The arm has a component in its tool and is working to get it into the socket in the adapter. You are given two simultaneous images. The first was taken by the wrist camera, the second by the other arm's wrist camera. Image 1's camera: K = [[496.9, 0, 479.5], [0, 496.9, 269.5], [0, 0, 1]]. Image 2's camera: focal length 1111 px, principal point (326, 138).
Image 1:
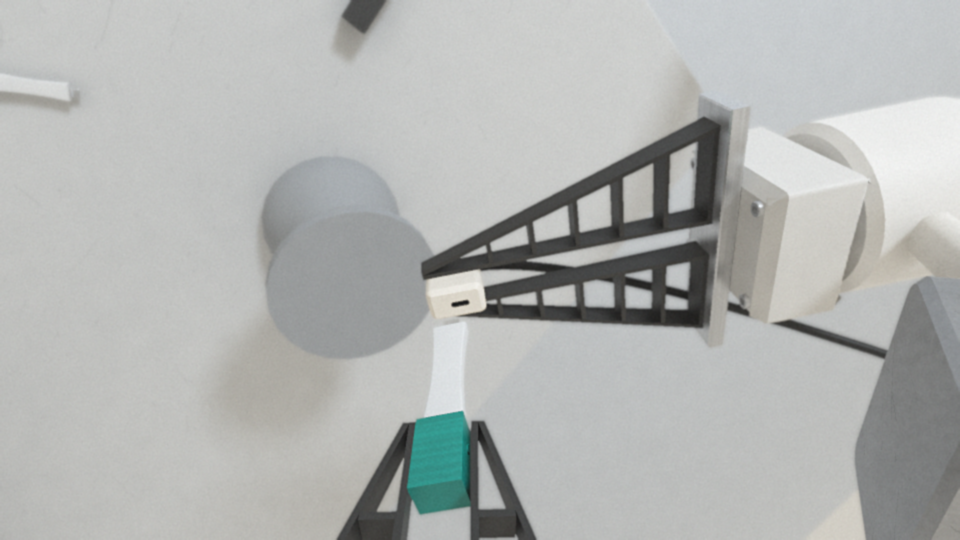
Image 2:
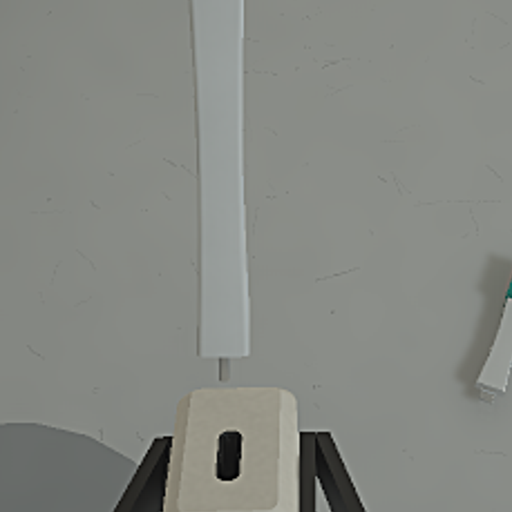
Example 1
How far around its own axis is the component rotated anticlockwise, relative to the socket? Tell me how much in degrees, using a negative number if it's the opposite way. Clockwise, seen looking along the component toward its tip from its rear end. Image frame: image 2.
3

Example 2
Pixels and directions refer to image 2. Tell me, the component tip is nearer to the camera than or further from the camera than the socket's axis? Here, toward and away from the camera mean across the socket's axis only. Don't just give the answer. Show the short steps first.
Image 2: tip at (224, 365), socket at (229, 455)
Image 1: tip at (451, 320), socket at (460, 303)
Let g be the gap along the axis, d the offset away from image 2's camera, and s the offset to the right in image 2
s ≈ 0.4 mm
In image 2 it looks 8.0 mm out along the axis: 0.7 g + 0.72 d = 8.0
In image 1 it looks -3.2 mm across the axis (right is positive): -0.97 d - 0.26 s = -3.2
Solving: g = 8.1 mm, d = 3.2 mm
=> further

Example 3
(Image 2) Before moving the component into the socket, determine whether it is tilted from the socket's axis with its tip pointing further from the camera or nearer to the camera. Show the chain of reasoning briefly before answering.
If it were straight, the component would be seen about 49° from end-on
It's seen about 52° from end-on
Its rear end leans 52 - 49 = 3° further from the camera, so its tip points nearer to the camera
=> nearer

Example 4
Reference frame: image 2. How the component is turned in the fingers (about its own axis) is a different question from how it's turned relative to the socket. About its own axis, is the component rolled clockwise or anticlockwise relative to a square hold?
anticlockwise

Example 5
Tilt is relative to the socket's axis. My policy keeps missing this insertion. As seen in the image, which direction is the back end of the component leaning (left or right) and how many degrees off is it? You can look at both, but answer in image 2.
Right, 3 degrees

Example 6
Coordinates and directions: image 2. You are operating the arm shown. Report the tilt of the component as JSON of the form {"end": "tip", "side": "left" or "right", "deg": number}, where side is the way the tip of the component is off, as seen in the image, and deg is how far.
{"end": "tip", "side": "left", "deg": 3}

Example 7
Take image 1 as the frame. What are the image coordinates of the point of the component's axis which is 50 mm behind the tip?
(442, 450)

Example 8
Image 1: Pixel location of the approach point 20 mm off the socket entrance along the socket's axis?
(463, 343)

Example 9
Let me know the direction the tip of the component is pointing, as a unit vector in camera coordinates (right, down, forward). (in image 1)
[-0.01, -0.50, 0.87]

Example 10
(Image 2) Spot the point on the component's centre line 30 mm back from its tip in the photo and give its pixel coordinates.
(218, 65)

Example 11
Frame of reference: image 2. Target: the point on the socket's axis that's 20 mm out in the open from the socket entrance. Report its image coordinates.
(213, 284)

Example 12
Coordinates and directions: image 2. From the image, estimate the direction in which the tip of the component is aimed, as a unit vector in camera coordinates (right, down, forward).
[-0.03, 0.89, 0.45]

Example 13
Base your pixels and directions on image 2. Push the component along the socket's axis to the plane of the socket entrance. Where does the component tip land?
(230, 430)

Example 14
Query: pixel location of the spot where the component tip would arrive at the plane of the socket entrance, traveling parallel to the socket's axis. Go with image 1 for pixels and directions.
(450, 305)

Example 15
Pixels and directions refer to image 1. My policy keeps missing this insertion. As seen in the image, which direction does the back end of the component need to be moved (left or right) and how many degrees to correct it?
Right, 4 degrees

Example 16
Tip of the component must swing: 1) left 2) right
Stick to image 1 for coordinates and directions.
1

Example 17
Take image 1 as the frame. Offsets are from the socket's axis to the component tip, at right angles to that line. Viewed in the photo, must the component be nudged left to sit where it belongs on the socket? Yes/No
No

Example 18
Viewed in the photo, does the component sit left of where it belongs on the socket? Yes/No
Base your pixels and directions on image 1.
Yes

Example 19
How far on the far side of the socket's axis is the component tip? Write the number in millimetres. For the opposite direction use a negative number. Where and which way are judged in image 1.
0.5
